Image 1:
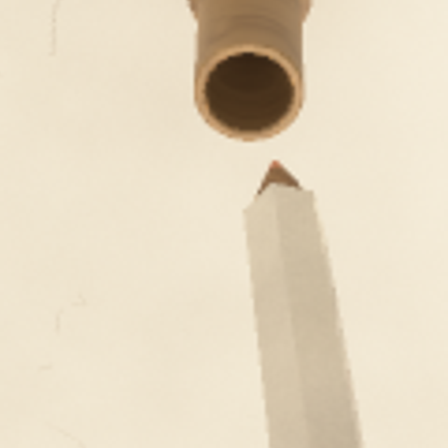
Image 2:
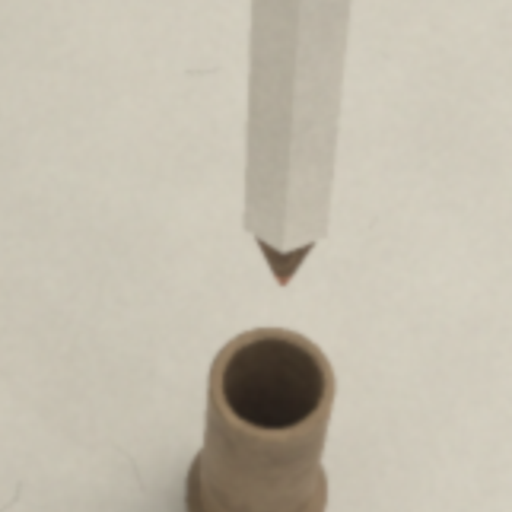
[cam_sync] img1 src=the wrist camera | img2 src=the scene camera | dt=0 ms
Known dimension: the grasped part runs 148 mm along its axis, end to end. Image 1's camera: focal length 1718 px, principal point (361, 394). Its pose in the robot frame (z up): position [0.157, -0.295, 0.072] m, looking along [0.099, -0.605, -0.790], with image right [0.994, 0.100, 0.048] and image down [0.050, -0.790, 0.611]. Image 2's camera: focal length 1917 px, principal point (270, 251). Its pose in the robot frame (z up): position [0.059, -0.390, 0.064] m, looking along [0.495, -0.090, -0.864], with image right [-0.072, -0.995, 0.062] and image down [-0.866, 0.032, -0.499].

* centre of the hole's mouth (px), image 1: (249, 93)
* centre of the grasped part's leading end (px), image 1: (275, 163)
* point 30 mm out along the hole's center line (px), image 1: (248, 203)
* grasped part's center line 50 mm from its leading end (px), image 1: (307, 381)
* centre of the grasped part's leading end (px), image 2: (282, 282)
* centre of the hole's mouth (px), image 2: (272, 382)
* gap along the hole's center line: 18.8 mm
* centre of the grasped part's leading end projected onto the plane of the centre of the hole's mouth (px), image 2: (272, 355)
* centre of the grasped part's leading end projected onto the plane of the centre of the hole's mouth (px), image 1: (274, 97)
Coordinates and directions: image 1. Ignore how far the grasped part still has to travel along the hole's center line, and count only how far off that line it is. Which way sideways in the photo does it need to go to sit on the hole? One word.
left
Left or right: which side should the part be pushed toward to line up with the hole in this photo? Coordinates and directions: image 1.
left
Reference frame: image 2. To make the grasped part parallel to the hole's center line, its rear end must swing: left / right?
right
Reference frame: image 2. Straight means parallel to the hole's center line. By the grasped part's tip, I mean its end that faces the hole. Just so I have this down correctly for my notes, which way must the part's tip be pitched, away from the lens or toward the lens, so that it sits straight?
Away
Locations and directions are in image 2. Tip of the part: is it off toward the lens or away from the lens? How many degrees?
Toward the lens, 3°
